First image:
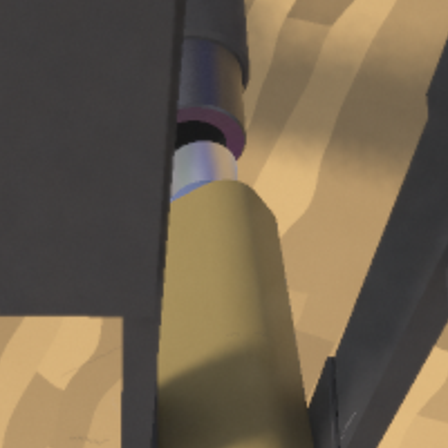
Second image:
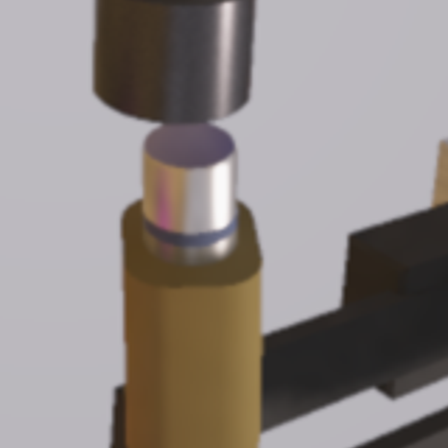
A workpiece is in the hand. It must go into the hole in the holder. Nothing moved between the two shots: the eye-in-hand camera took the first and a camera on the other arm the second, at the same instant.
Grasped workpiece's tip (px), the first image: (200, 167)
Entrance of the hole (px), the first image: (190, 146)
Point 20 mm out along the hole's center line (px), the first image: (195, 241)
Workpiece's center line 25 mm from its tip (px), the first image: (214, 284)
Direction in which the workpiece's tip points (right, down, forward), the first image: [-0.04, -0.86, 0.50]
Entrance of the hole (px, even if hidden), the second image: (170, 91)
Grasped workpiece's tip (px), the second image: (189, 143)
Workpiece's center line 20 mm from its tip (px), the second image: (190, 279)
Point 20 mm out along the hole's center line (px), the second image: (164, 241)
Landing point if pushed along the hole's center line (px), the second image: (192, 81)
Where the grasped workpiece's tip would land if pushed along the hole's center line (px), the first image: (198, 128)
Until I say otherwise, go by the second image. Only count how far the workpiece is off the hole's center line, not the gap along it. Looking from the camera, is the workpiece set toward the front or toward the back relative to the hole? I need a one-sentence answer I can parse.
It is set toward the back.
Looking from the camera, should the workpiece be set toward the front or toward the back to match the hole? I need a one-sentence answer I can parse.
It should be set toward the front.
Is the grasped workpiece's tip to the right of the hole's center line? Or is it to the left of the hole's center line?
Right
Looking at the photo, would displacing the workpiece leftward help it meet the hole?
Yes
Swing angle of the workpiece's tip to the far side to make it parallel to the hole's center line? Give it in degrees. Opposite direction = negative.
+5
